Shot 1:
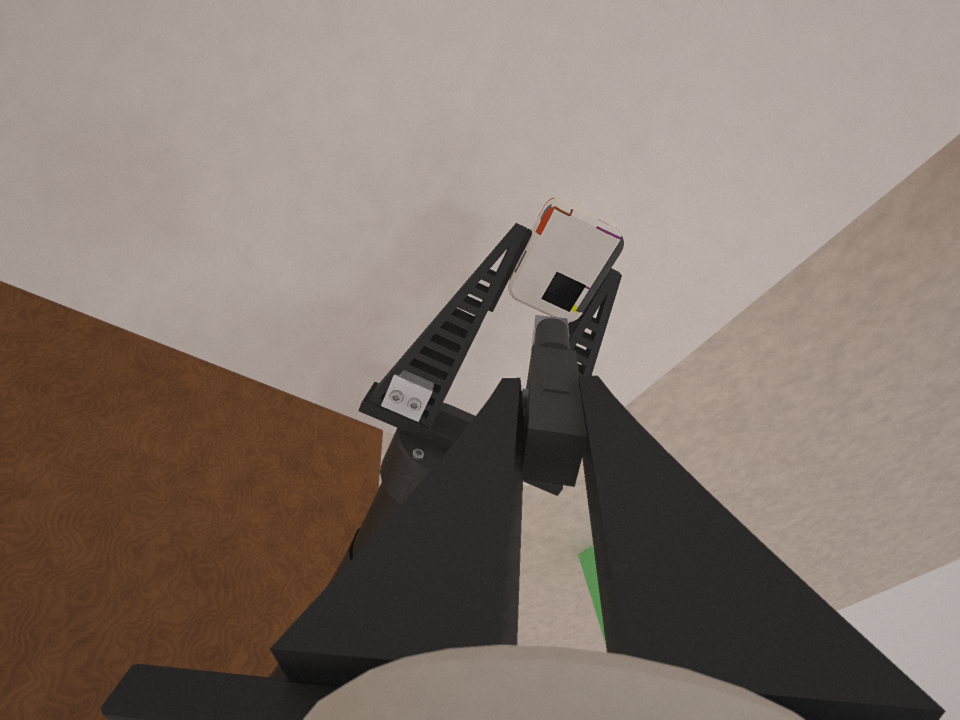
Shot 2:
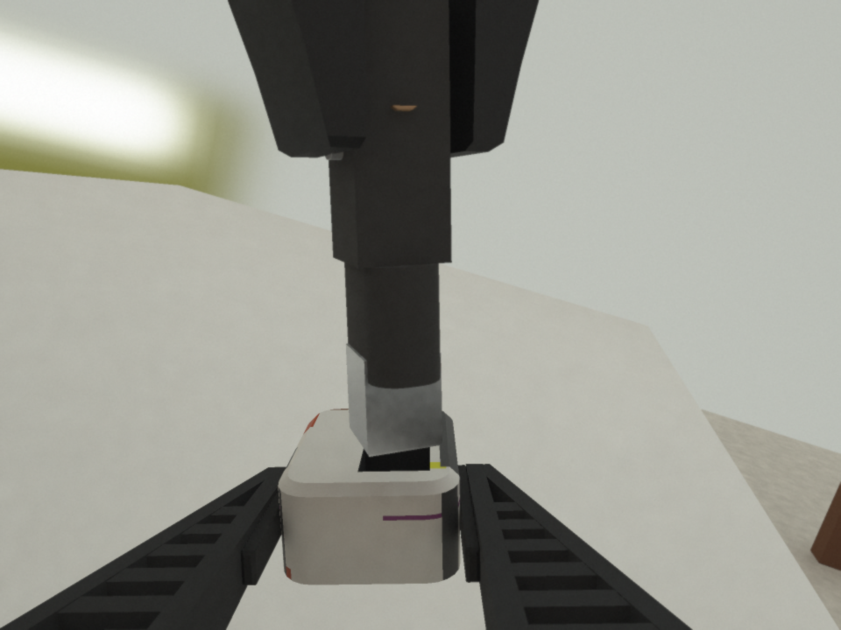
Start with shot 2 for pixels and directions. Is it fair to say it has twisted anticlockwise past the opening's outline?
Yes
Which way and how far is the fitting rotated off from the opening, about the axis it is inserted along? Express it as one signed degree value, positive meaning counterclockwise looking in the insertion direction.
+20.0°
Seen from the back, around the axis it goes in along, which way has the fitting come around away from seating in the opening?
Counterclockwise
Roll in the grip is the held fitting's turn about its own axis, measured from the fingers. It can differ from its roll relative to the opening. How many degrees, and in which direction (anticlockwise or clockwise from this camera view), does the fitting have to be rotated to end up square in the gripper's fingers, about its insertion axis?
10.3°, anticlockwise
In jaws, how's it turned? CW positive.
+10.3°
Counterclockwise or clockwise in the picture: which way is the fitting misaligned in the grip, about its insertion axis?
clockwise
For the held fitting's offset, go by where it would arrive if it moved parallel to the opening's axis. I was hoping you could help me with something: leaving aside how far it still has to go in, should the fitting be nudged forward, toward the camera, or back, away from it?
back
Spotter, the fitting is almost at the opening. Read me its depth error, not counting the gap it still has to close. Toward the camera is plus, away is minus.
+11.6 mm
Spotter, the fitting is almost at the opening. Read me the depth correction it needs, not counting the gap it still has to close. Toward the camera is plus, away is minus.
-11.6 mm
